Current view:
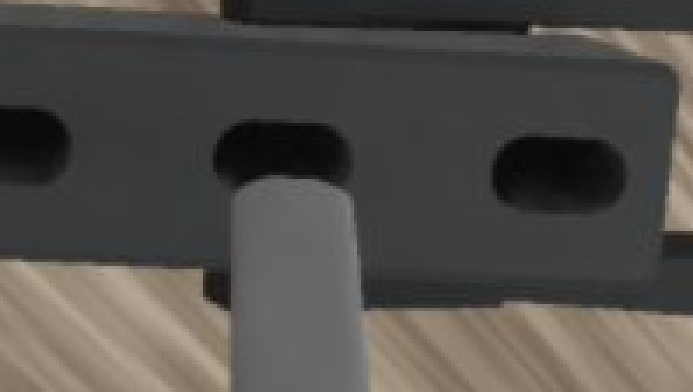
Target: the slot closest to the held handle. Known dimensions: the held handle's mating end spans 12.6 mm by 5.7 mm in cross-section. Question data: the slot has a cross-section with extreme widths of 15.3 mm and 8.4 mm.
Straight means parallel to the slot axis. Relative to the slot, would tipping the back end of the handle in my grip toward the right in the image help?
Yes
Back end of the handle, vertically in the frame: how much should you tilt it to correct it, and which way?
16°, up
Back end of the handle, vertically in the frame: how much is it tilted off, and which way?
16°, down
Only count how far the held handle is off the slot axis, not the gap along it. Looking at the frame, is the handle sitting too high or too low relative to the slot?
Too low
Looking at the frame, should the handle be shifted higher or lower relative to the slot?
Higher
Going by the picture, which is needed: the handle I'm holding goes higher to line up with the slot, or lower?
higher
